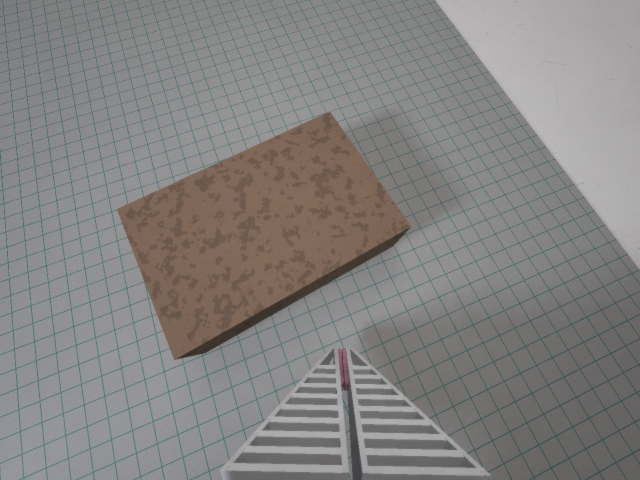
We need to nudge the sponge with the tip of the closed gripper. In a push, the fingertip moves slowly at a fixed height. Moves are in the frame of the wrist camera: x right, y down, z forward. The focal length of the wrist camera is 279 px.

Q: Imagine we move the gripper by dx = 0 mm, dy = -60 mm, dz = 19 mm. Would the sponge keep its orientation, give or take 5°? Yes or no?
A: No
